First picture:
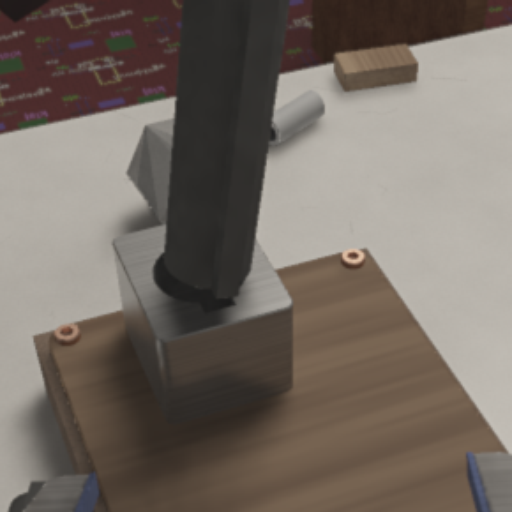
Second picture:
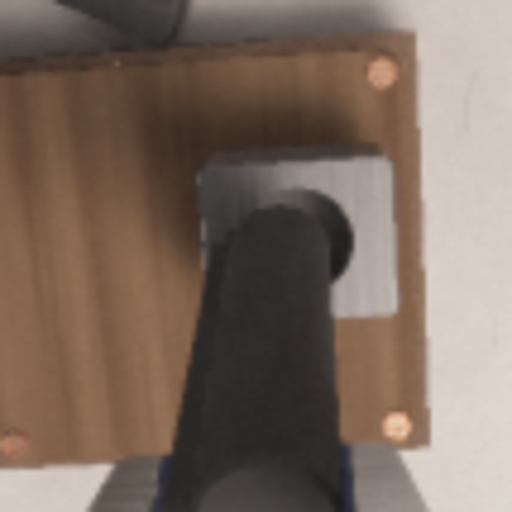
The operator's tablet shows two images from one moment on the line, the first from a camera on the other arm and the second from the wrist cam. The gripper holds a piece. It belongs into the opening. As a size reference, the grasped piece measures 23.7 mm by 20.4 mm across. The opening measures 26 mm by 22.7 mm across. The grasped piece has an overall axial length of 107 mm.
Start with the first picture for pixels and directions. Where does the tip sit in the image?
[207, 265]

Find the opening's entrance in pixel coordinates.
[200, 270]

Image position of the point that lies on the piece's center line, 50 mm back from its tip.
[229, 65]

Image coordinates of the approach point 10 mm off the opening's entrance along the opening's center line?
[197, 237]

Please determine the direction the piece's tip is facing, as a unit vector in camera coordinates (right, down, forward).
[-0.14, 0.70, 0.70]

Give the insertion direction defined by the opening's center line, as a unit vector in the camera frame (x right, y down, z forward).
[0.00, 0.66, 0.75]

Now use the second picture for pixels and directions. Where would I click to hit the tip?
[279, 251]

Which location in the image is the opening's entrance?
[298, 242]

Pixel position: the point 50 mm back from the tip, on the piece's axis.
[274, 349]

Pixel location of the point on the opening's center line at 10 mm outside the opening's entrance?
[297, 251]

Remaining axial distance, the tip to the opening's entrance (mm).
4.4 mm

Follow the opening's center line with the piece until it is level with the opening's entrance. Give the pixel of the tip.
[279, 247]

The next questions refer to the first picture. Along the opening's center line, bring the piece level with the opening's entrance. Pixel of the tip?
[208, 279]

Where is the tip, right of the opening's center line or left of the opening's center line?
right

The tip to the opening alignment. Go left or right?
left

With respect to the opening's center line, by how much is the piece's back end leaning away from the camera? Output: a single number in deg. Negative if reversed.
3

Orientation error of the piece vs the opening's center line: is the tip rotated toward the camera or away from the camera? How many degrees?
toward, 3°

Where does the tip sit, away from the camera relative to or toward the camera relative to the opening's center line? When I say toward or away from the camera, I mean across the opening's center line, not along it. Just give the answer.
toward

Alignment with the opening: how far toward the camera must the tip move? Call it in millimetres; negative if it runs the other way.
-3.6

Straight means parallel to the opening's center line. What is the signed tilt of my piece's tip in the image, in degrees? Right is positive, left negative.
-8°

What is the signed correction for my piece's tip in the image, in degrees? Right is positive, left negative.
8°

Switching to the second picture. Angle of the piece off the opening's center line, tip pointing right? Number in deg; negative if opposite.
-1
